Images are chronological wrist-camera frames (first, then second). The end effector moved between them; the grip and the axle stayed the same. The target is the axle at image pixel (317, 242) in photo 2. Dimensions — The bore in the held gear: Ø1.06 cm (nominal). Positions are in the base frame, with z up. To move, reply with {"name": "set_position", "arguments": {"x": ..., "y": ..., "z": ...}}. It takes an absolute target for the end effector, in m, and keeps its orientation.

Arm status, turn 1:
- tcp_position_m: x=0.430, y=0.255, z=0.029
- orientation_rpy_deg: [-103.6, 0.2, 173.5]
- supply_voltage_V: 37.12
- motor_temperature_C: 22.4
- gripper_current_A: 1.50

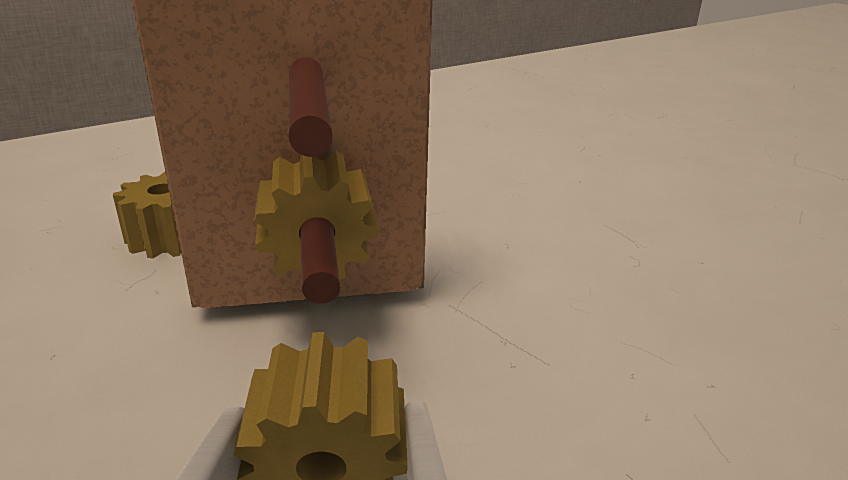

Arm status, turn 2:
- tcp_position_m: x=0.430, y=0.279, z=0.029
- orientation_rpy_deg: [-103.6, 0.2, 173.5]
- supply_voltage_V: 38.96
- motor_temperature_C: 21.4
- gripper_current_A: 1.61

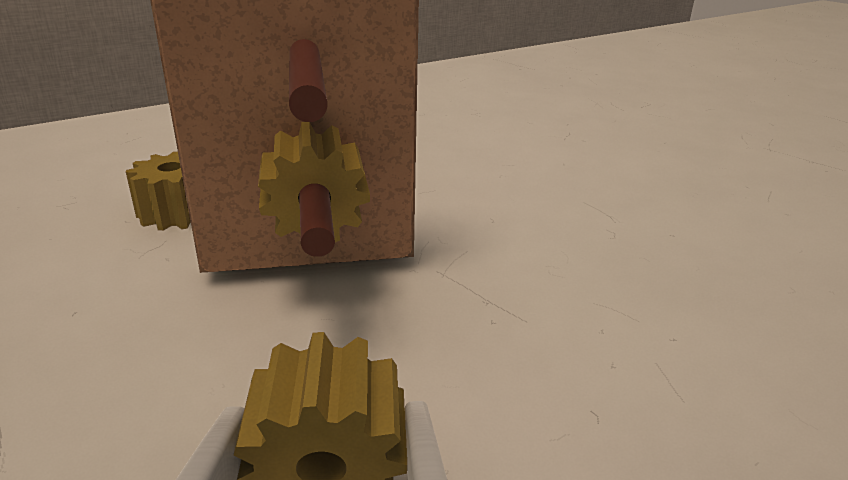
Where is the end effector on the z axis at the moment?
0.029 m

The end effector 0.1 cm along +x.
{"name": "set_position", "arguments": {"x": 0.431, "y": 0.279, "z": 0.029}}
